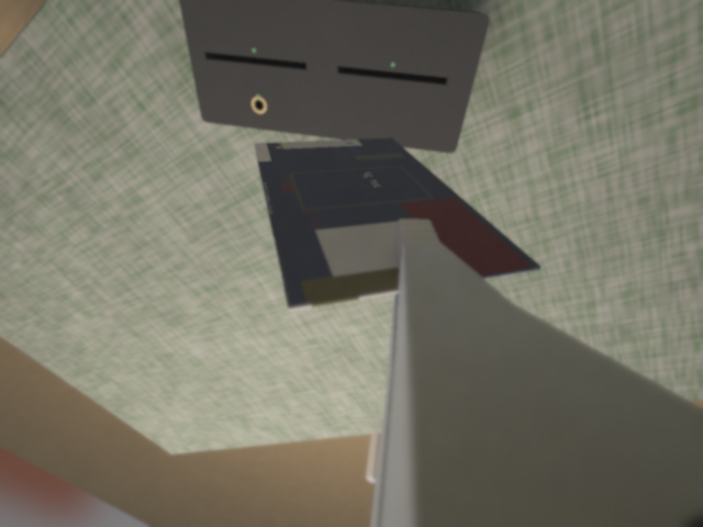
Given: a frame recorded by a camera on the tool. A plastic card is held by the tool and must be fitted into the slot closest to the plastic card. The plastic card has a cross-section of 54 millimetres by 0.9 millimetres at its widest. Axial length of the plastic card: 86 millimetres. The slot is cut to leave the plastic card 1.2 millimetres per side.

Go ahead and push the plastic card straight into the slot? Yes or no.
No. Tilt the plastic card's tail end 26° to the left, pivoting on its tip. Move the plastic card 19 mm to the right and 13 mm toward the top of the picture. Then guide it straight in.
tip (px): (326, 141)
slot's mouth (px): (391, 75)
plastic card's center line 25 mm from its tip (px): (344, 166)
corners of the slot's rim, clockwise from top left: (337, 65), (448, 77), (446, 84), (337, 72)
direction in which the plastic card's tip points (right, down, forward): [-0.28, -0.60, 0.75]
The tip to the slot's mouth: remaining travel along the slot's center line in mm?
Unclear from nearly end-on: roughly 59 to 80 mm. A side view would settle it.
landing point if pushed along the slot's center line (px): (355, 102)
